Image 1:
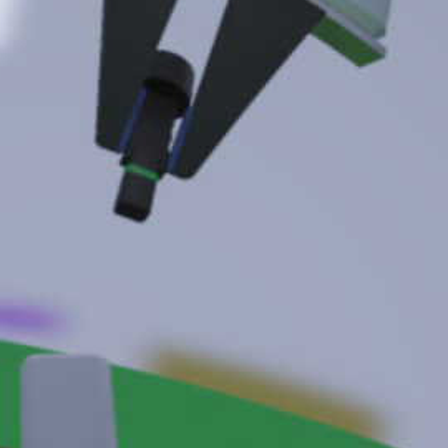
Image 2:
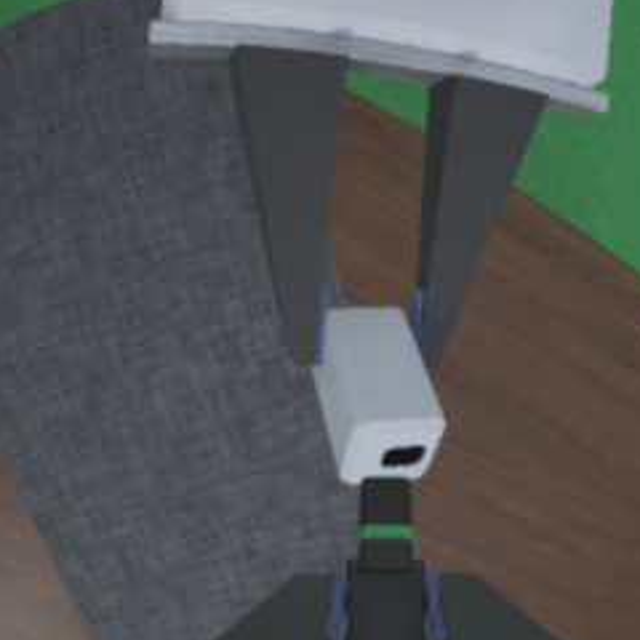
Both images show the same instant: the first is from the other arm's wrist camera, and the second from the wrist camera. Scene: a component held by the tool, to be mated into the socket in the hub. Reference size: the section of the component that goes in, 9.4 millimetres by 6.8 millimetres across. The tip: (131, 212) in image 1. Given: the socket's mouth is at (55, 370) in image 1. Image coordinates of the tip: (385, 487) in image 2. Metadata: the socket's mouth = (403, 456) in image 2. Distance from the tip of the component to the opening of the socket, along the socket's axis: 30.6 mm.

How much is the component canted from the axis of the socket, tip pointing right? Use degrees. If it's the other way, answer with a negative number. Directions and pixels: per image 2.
11.9
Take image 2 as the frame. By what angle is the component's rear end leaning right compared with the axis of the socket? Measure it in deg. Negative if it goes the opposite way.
-11.9
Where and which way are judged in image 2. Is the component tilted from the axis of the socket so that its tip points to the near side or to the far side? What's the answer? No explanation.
Far side
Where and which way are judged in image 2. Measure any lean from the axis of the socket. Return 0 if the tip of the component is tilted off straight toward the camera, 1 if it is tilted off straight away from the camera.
1
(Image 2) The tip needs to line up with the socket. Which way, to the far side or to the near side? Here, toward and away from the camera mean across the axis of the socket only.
Far side
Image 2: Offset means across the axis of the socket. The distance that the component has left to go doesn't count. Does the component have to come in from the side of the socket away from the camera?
No
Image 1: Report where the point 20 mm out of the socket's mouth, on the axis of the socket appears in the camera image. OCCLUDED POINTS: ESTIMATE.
(52, 314)
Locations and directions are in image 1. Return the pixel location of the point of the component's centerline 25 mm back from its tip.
(145, 153)
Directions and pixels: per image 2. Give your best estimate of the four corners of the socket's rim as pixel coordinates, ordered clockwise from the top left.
(386, 449), (426, 445), (419, 464), (380, 467)
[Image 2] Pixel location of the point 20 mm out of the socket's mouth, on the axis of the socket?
(424, 523)
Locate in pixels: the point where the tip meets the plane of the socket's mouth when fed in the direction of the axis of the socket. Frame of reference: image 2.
(349, 367)
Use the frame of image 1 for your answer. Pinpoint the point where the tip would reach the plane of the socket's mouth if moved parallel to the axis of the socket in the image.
(147, 303)
